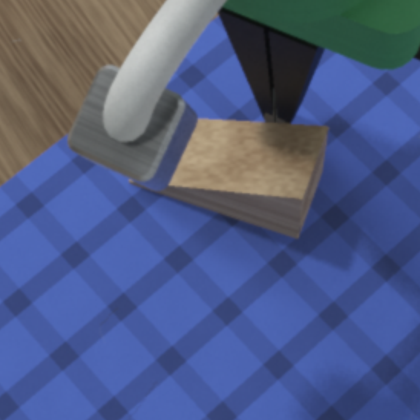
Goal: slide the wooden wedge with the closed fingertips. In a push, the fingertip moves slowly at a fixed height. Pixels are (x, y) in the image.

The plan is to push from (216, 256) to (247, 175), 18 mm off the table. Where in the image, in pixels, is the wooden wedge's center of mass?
(250, 171)

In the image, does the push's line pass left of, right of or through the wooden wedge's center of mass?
Through it

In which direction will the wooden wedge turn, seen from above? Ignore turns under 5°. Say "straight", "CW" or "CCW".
straight
